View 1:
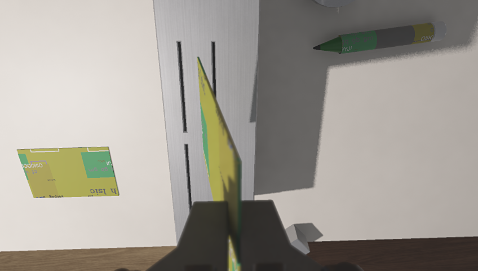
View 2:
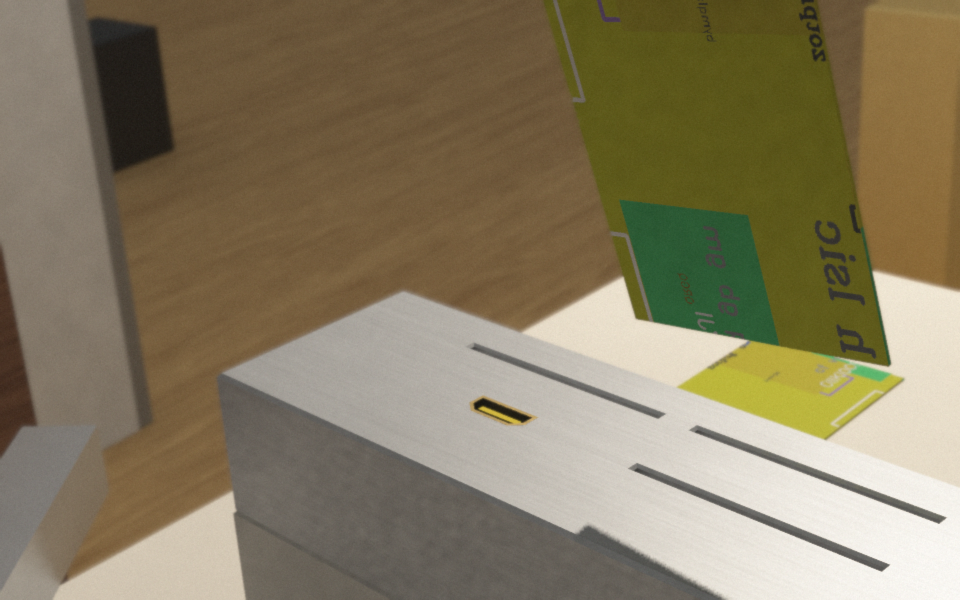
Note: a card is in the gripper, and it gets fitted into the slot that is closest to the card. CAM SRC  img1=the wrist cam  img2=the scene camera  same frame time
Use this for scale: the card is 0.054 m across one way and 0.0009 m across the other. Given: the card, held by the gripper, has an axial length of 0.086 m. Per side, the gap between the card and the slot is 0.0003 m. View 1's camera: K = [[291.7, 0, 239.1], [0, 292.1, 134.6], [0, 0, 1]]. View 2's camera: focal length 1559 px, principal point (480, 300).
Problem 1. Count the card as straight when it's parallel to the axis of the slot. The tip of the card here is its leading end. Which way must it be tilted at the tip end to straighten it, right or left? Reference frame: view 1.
right
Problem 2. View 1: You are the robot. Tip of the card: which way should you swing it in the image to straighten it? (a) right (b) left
a
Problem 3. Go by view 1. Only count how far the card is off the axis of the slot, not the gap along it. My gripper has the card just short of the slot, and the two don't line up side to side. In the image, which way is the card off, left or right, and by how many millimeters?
Left, 3 mm
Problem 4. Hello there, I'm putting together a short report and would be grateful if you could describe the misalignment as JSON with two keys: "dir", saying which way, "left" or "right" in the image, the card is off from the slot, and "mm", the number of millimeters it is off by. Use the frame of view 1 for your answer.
{"dir": "left", "mm": 3}
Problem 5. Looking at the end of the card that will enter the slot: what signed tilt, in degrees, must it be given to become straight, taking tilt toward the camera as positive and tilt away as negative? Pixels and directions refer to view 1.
-1.9°
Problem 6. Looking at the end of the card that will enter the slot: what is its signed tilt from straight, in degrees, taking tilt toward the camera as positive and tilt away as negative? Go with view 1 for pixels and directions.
1.9°
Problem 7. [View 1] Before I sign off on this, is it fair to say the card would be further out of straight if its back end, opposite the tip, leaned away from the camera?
Yes
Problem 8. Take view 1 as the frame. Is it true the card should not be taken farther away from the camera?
Yes
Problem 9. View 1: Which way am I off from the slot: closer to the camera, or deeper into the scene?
Deeper into the scene.
